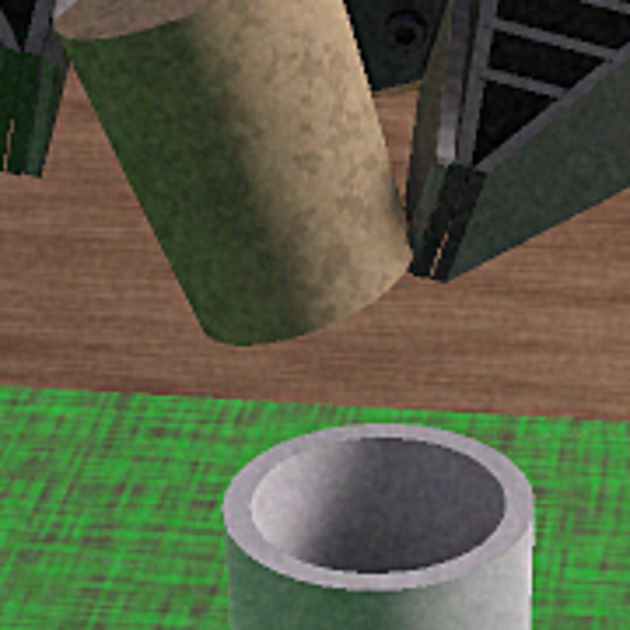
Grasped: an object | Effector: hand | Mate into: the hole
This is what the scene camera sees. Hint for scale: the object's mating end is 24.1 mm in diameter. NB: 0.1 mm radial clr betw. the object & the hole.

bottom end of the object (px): x=306, y=283
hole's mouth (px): x=378, y=502
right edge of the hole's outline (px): x=505, y=499
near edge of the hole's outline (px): x=381, y=573
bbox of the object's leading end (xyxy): [201, 224, 413, 345]
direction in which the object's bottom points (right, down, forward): [0.34, 0.74, 0.58]
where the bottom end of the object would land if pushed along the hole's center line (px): x=310, y=407
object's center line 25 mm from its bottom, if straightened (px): x=297, y=29
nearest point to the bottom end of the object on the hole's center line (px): x=376, y=373

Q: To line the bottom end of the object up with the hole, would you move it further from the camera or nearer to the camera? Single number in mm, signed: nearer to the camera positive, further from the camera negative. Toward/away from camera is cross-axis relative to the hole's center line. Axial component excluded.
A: +18.3

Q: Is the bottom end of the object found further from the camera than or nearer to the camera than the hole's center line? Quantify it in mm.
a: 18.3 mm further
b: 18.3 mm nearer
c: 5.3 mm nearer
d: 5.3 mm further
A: a

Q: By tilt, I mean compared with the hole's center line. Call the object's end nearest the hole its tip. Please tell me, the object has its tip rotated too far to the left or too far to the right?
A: Too far to the right.

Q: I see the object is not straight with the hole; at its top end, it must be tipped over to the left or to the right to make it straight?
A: It must be tipped to the right.

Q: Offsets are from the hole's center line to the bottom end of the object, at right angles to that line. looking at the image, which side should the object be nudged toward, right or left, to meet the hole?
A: right

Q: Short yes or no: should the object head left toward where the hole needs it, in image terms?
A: No

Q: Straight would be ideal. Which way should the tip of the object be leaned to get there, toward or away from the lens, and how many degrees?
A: Away from the lens, 2°

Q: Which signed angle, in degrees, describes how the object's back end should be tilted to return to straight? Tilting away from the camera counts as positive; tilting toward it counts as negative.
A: -2°
